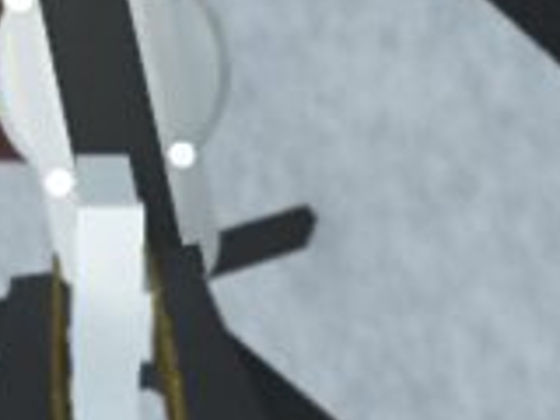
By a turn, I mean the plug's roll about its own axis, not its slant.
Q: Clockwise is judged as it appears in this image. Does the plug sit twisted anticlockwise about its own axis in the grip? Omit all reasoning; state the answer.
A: no
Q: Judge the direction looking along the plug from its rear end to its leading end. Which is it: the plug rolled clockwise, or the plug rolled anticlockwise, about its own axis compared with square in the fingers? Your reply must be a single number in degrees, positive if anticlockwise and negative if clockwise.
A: -7
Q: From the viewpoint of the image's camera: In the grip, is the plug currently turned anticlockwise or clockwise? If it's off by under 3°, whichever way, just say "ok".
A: clockwise
